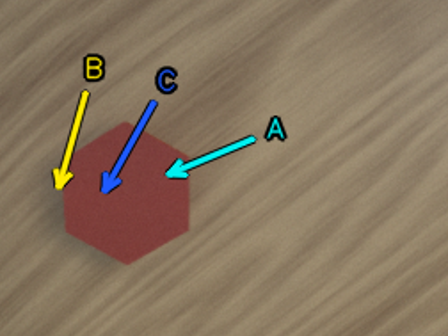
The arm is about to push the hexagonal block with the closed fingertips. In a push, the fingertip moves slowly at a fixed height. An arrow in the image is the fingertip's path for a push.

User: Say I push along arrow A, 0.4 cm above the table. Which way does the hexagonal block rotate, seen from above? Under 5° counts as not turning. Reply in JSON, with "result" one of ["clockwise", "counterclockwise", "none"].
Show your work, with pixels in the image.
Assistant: The push goes from (252, 139) to (169, 173).
In the image, it goes mostly left.
The center of mass is at (126, 193).
The push's line passes through the center of mass.
Pushing left, through the center of mass, slides it with almost no turn.
Answer: {"result": "none"}
